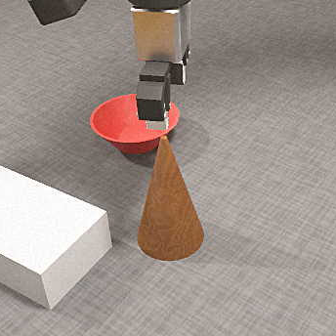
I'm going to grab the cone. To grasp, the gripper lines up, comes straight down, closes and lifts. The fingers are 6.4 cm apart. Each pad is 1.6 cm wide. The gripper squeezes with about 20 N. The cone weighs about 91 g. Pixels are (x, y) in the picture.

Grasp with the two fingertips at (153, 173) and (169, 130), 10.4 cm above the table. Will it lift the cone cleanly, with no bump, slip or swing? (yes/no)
yes
